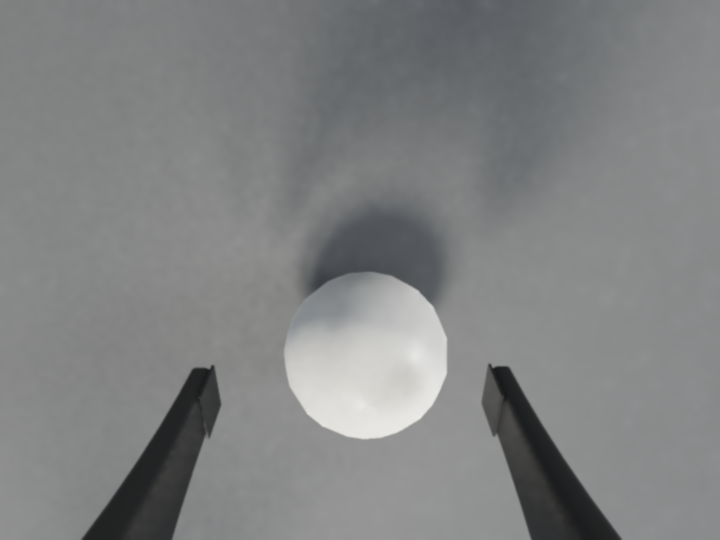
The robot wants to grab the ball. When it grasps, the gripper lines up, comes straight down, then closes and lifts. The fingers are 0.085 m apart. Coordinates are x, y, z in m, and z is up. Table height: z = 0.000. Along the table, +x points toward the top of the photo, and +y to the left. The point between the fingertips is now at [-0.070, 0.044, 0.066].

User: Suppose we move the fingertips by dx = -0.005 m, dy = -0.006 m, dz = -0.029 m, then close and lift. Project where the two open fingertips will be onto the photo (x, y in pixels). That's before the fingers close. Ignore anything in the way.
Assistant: [256, 342] and [478, 341]

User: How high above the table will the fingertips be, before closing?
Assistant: 0.037 m

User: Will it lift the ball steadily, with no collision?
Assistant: Yes

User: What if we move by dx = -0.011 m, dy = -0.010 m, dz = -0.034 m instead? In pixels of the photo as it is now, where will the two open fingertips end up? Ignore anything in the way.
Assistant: [269, 345] and [482, 344]

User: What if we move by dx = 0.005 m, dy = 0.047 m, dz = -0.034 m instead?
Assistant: [113, 313] and [339, 313]

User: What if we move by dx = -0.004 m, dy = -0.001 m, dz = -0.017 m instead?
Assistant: [235, 359] and [473, 358]
